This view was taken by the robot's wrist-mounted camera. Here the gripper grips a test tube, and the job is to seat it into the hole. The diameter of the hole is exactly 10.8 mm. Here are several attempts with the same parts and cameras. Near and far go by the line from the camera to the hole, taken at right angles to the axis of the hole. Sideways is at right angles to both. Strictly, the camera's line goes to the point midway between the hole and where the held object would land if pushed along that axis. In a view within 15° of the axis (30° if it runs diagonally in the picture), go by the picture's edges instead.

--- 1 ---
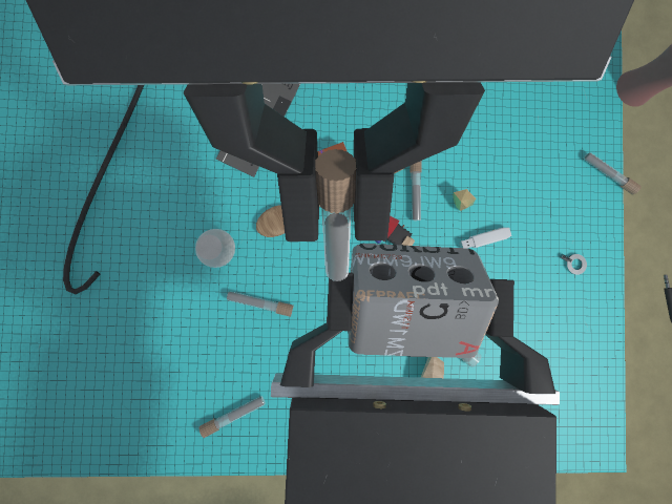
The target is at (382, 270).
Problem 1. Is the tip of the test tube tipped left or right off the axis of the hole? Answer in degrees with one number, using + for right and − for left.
1
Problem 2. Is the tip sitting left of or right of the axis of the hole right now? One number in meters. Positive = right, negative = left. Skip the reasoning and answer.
-0.018
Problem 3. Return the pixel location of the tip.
(337, 271)
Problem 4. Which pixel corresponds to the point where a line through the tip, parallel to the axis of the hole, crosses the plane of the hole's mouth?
(336, 279)
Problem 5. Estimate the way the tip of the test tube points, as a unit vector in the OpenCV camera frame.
[0.00, 0.52, 0.85]

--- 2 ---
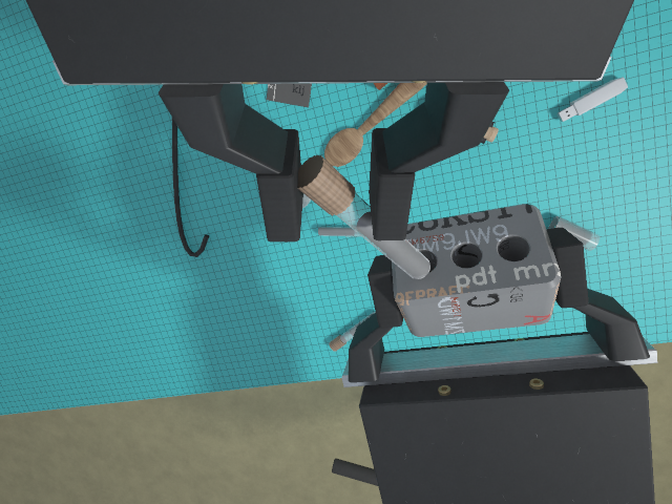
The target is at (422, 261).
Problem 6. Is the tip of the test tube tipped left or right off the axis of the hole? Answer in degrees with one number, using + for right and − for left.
21
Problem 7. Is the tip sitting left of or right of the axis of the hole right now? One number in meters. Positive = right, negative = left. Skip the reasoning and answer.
-0.001
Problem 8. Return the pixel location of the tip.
(420, 269)
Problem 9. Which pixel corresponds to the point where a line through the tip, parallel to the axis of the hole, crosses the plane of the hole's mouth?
(421, 271)
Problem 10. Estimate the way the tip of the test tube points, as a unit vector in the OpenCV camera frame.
[0.62, 0.48, 0.61]

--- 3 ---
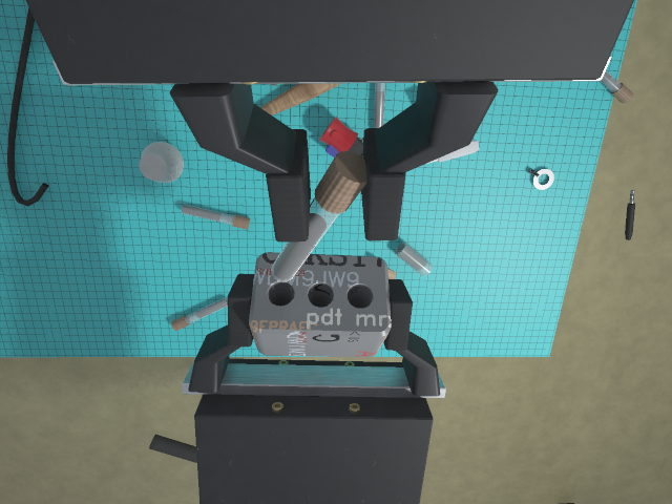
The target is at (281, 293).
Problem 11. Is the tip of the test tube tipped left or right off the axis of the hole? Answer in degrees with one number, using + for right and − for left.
-21
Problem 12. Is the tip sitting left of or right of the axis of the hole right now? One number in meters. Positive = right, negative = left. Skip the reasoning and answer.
0.001
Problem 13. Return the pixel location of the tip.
(281, 272)
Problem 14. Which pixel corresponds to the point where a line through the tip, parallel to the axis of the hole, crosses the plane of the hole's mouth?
(283, 289)
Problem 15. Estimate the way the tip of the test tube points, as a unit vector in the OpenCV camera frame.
[-0.42, 0.52, 0.74]

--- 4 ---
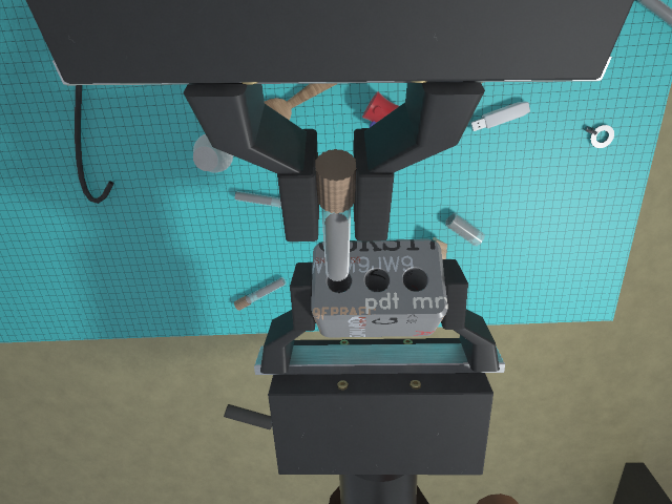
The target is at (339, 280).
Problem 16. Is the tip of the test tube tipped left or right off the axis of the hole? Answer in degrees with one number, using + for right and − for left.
-4
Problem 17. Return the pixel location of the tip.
(337, 271)
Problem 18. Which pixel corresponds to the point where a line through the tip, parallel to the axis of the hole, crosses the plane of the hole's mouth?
(339, 286)
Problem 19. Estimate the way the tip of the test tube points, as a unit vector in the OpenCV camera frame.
[0.00, 0.52, 0.85]

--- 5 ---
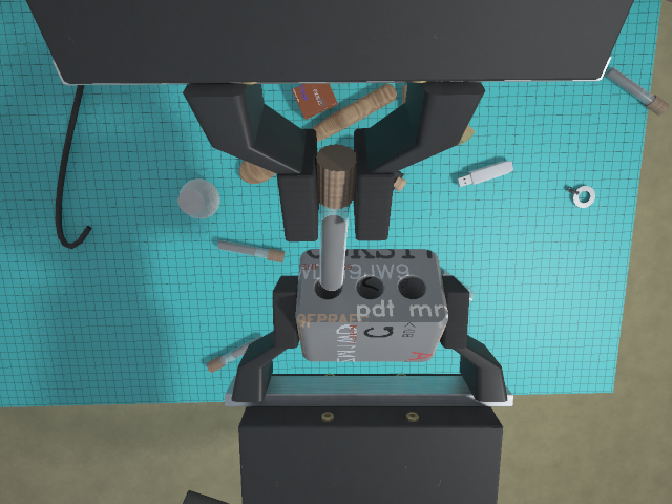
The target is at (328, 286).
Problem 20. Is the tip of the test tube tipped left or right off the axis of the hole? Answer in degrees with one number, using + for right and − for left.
-2
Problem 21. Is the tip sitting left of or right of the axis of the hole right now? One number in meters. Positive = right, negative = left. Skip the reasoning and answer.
0.001
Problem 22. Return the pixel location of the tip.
(331, 281)
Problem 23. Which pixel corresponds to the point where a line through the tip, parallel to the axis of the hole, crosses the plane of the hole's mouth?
(331, 285)
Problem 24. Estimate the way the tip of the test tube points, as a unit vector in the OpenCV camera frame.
[-0.04, 0.62, 0.78]

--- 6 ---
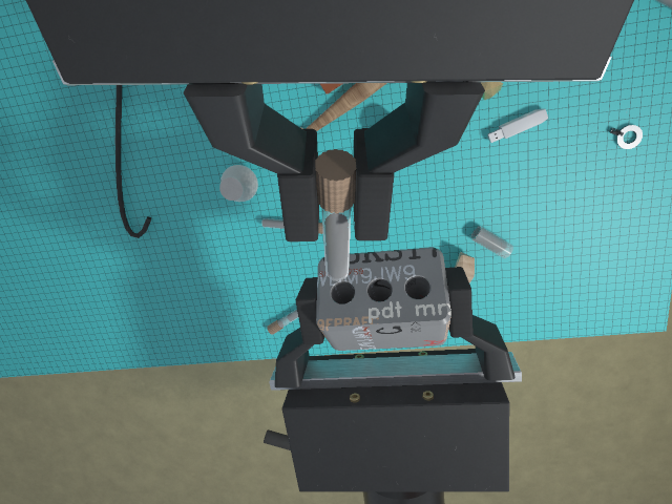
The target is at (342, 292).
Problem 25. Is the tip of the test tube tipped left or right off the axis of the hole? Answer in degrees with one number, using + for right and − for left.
-10
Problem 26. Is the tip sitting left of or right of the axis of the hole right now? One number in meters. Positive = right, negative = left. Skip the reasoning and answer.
0.001
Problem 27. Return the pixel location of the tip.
(337, 271)
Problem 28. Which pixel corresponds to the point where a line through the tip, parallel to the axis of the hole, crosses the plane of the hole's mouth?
(346, 294)
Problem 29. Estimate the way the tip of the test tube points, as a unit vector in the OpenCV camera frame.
[0.00, 0.52, 0.85]

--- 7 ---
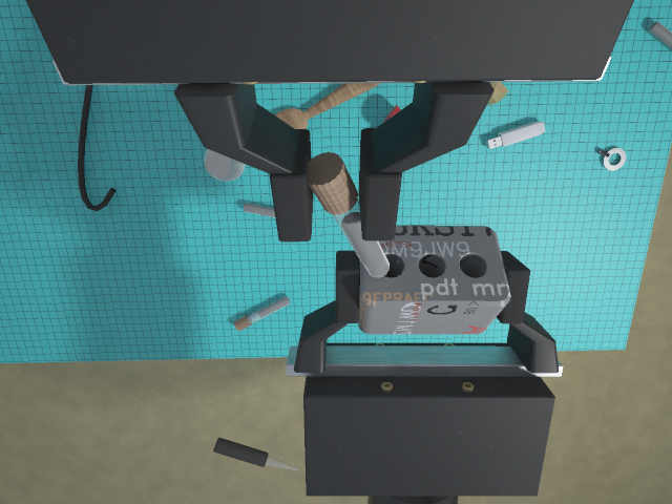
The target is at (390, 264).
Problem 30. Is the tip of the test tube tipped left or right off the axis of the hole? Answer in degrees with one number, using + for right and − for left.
18
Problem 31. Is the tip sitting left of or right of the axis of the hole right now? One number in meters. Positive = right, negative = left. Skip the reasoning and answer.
-0.004
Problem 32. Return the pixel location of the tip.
(378, 268)
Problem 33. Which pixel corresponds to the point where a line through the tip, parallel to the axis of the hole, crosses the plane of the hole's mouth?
(378, 269)
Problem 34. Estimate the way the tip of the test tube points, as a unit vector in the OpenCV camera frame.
[0.31, 0.49, 0.82]

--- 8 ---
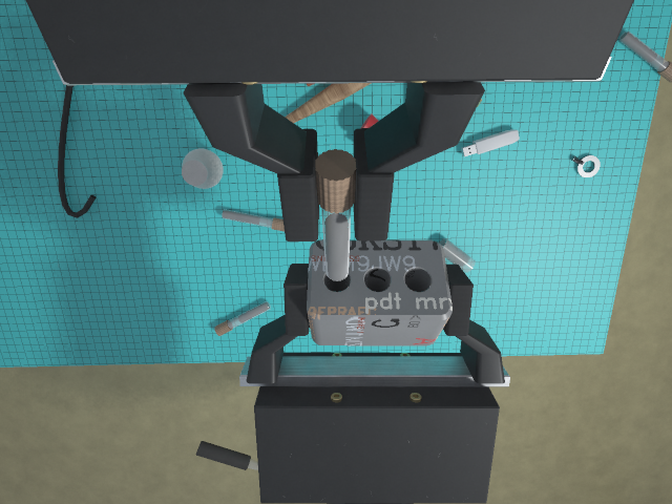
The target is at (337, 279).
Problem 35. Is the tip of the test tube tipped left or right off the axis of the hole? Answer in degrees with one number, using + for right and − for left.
0
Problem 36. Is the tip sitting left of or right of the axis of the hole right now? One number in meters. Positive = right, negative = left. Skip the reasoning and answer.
0.000
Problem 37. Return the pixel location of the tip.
(337, 271)
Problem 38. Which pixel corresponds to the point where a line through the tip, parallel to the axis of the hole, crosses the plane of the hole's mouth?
(337, 279)
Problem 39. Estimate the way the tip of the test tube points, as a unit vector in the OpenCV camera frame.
[0.00, 0.52, 0.85]
